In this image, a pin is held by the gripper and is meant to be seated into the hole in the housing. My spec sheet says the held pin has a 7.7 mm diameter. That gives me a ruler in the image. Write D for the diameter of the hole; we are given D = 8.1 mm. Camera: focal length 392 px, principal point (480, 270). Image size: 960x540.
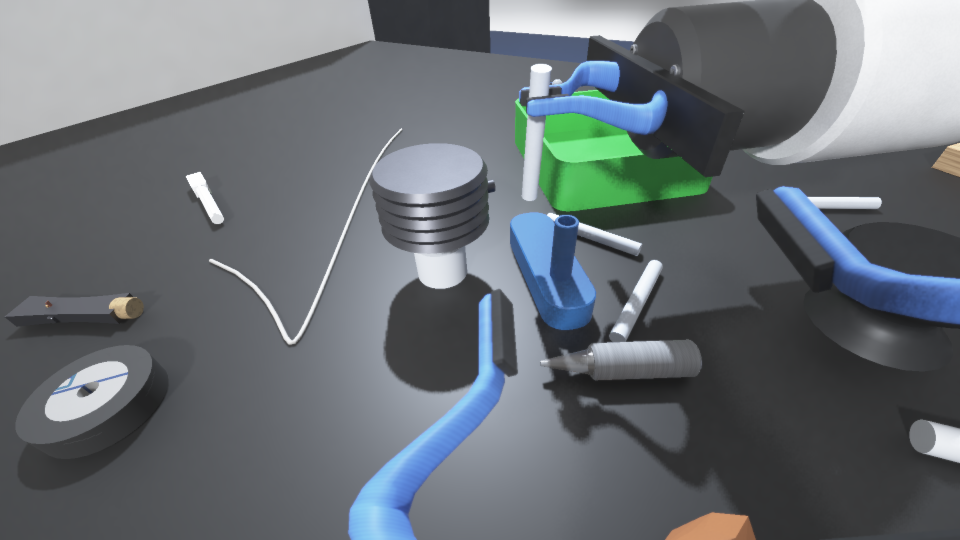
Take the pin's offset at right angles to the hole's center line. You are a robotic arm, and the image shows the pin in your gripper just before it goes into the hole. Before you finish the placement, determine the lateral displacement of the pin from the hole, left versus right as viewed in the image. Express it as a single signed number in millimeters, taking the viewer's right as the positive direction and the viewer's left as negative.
-18 mm
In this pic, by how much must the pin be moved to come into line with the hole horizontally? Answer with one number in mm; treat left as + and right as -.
-18 mm
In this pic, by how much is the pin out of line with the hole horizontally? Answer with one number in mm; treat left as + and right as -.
+18 mm
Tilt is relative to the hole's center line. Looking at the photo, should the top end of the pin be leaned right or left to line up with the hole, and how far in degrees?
Left, 2.6°
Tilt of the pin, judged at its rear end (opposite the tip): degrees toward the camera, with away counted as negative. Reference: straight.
7.8°
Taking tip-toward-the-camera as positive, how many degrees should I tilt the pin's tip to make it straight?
7.8 degrees
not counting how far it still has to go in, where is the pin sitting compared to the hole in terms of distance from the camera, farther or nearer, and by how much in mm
farther, 19 mm
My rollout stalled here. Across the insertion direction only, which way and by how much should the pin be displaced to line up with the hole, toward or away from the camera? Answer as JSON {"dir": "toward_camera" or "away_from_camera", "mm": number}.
{"dir": "toward_camera", "mm": 19}
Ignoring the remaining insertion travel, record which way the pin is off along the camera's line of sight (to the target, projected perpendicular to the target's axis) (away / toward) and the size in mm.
Away, 19 mm
